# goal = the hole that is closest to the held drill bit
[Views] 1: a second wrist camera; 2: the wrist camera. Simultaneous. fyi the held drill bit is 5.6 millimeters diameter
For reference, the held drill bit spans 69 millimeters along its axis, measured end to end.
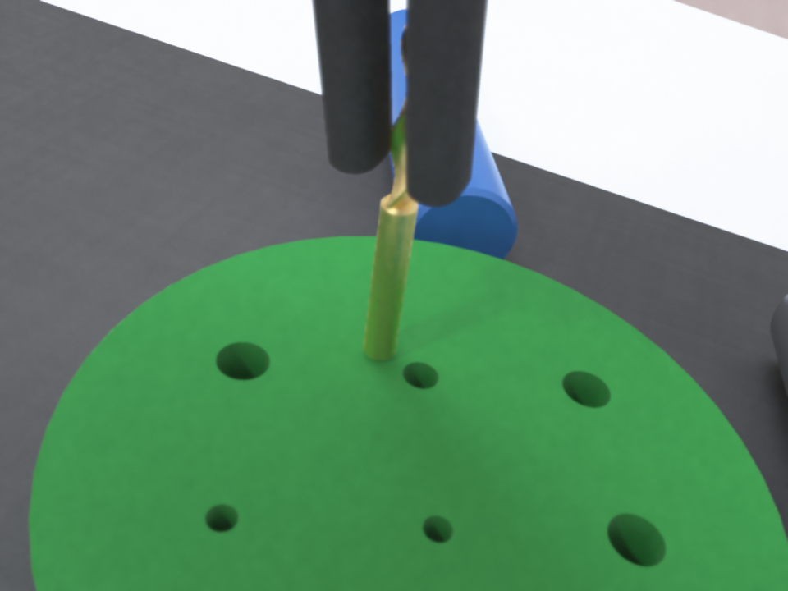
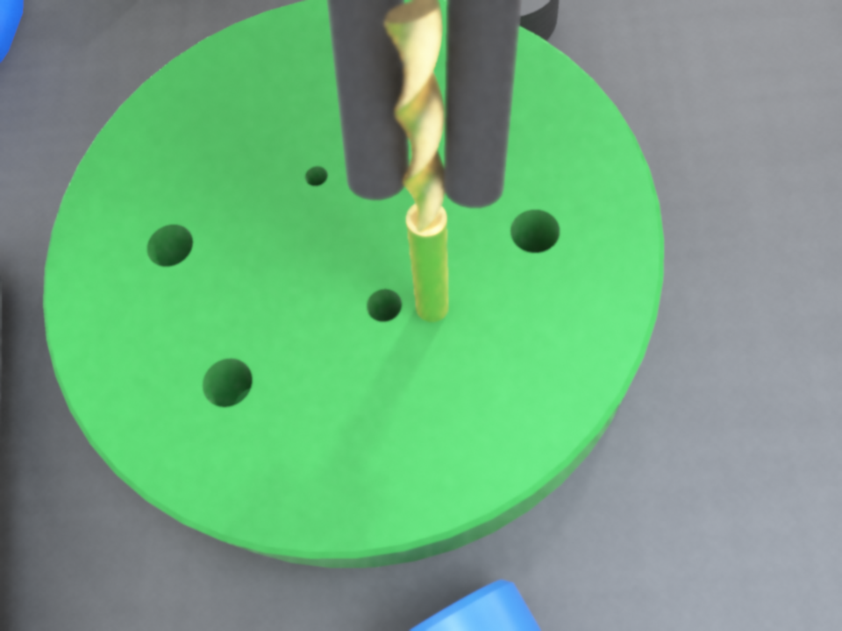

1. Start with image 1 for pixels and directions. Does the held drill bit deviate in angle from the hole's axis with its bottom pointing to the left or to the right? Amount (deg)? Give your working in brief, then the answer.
Bottom at (378, 351)
30 mm back along its center line: (398, 208)
If it were straight, that would be at (410, 208)
The difference has a component of 11.5 px to the left
At about 6.7 px/mm, that's 11.5 / 6.7 = 1.7 mm
Its rear end leans asin(1.7 / 30) = 3° that way, so its bottom points to the right
Final answer: 3 degrees right
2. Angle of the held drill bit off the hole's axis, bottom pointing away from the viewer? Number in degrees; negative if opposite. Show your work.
If it were straight, the held drill bit would be seen about 47° from end-on
It's seen about 46° from end-on
Its rear end leans 47 - 46 = 1° toward the viewer, so its bottom points away from the viewer
Final answer: 1
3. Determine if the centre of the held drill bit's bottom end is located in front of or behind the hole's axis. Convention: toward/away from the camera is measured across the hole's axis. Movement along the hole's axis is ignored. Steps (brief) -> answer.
Image 1: bottom at (378, 351), hole at (420, 375)
Image 2: bottom at (432, 308), hole at (384, 305)
Let g be the gap along the axis, d the offset away from image 1's camera, and s the offset to the right in image 1
s ≈ -8.0 mm
In image 1 it looks 2.0 mm out along the axis: 0.72 g + 0.7 d + 0.03 s = 2.0
In image 2 it looks -3.3 mm out along the axis: 0.4 g - 0.91 d + 0.09 s = -3.3
Solving: g = 0.2 mm, d = 2.9 mm
Final answer: behind
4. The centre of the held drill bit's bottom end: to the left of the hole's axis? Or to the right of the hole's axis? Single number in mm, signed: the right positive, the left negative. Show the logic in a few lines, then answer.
Bottom at (378, 351), hole at (420, 375)
Gap along the axis ≈ 0.3 mm
Pushed straight in, it lands at (378, 352)
Its miss has a component of 46.4 px to the left
Scale that way ≈ 5.79 px/mm
Offset = 46.4 / 5.79 = 8.0 mm
Final answer: -8.0
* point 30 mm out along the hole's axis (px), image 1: (460, 233)
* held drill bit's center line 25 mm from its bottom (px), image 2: (427, 238)
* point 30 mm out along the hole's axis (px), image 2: (356, 224)
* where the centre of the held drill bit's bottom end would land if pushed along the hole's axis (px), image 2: (432, 309)
